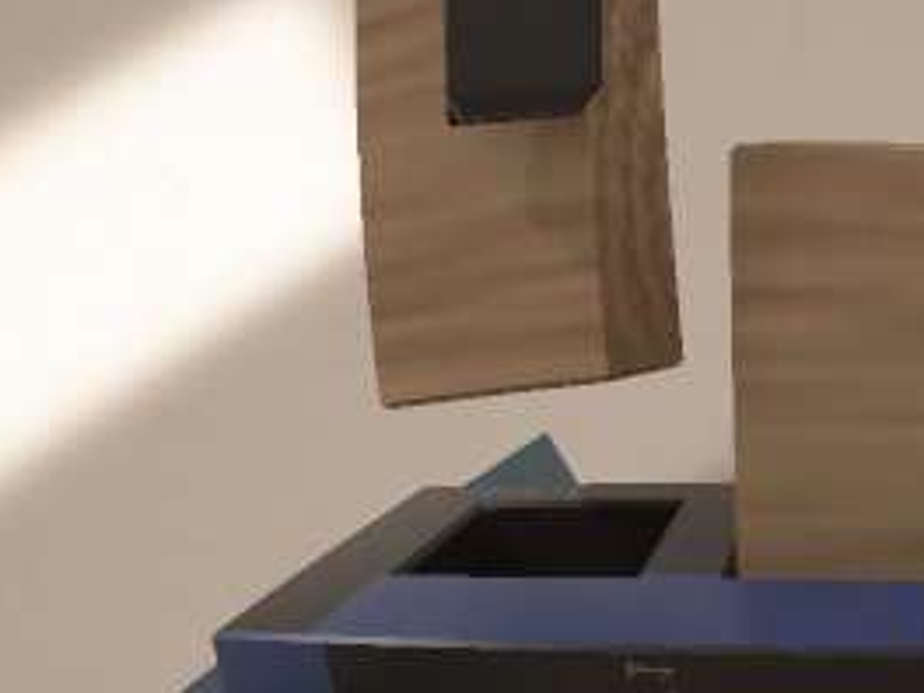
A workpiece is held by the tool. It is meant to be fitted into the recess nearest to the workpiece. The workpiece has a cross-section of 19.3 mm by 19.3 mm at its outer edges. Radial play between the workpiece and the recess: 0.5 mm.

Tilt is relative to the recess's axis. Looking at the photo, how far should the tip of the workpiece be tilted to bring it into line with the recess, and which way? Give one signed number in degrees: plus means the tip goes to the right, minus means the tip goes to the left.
-3°
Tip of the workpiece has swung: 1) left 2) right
2
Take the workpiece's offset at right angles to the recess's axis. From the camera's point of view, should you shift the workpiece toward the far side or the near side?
The far side
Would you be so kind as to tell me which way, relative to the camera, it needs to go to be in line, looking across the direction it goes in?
Away from the camera
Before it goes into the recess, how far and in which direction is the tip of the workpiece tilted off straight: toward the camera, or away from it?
6° toward the camera
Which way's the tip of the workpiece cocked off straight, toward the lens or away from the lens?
Toward
